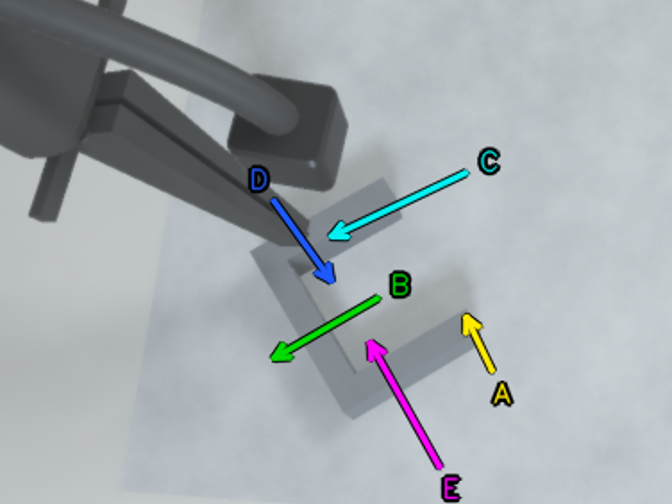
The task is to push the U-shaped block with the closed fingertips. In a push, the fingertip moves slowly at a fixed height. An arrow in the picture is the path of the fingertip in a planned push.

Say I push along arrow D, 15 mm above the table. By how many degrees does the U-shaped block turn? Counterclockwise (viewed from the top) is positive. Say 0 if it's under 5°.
0
